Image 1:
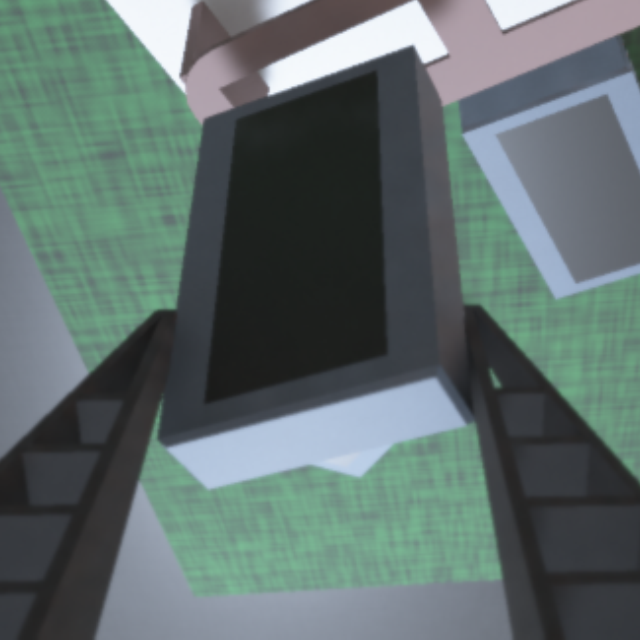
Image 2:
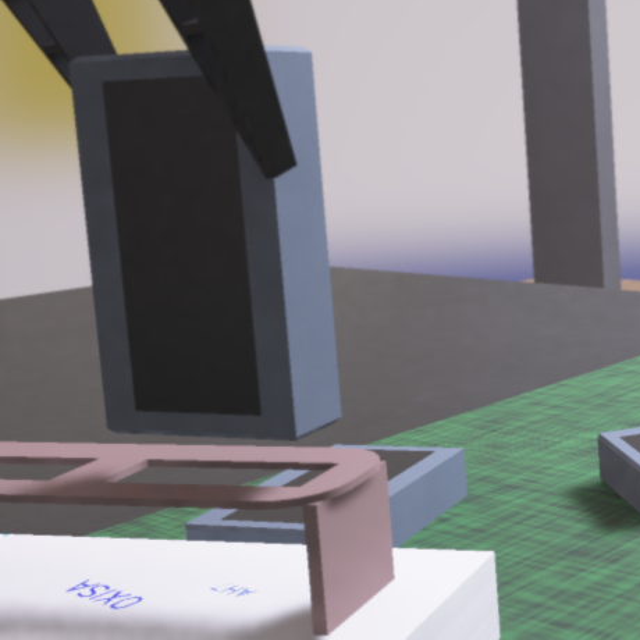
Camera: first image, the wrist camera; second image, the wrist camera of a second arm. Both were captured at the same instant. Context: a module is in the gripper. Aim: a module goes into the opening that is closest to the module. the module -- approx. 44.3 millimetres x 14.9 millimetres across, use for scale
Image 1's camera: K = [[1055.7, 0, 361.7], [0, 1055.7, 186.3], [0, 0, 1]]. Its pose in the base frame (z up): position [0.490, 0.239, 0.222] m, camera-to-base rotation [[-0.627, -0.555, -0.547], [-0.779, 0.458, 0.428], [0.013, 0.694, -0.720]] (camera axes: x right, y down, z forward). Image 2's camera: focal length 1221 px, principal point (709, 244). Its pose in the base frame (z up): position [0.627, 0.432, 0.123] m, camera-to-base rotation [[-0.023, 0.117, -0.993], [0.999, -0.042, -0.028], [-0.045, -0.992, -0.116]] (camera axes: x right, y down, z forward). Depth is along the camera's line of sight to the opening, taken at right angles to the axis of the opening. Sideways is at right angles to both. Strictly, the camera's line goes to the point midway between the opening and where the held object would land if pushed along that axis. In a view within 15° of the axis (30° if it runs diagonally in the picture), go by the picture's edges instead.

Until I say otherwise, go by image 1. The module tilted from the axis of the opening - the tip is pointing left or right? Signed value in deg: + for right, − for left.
0

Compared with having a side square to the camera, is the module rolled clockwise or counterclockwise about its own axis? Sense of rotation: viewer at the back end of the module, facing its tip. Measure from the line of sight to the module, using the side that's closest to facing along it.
counterclockwise

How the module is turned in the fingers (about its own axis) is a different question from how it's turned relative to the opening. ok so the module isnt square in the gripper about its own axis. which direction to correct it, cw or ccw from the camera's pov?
cw

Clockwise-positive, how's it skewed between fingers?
-23°

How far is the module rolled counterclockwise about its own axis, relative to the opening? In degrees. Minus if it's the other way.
-5

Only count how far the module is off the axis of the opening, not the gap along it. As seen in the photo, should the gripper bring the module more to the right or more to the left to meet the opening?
It should bring it more to the right.

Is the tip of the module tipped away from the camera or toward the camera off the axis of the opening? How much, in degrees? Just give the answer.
0°
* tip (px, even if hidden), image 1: (322, 106)
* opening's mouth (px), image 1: (333, 73)
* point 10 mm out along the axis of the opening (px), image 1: (332, 104)
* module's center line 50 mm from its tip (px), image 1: (317, 303)
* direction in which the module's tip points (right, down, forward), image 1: [-0.01, -0.69, 0.72]
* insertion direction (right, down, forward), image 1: [-0.01, -0.69, 0.72]
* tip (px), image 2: (225, 428)
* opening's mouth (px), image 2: (219, 472)
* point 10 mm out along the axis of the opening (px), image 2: (215, 424)
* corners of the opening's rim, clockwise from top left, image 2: (96, 481), (147, 459), (340, 463), (299, 487)
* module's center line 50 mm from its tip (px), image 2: (202, 179)
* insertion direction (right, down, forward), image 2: [0.04, 0.99, 0.12]
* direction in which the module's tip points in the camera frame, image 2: [0.04, 0.99, 0.12]
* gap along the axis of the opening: 9.2 mm
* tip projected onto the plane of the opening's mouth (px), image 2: (229, 472)
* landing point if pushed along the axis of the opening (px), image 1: (322, 76)

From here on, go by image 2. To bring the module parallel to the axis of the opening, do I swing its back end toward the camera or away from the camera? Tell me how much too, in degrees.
0°
